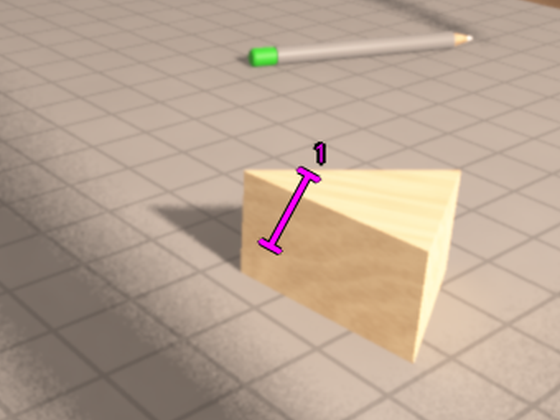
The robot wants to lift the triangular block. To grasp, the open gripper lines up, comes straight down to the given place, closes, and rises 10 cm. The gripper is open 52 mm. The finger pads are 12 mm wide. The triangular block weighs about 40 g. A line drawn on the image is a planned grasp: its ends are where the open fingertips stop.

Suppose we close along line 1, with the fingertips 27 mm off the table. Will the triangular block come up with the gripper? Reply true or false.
true
